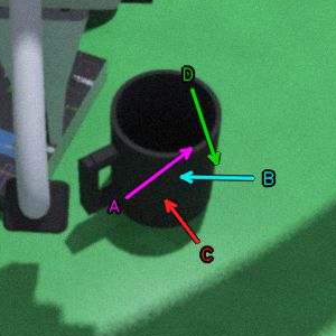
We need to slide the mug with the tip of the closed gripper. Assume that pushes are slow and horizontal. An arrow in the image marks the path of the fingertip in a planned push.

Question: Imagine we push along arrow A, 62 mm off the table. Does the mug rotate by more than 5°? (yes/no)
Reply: yes

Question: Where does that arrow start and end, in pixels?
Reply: From (126, 197) to (190, 149)
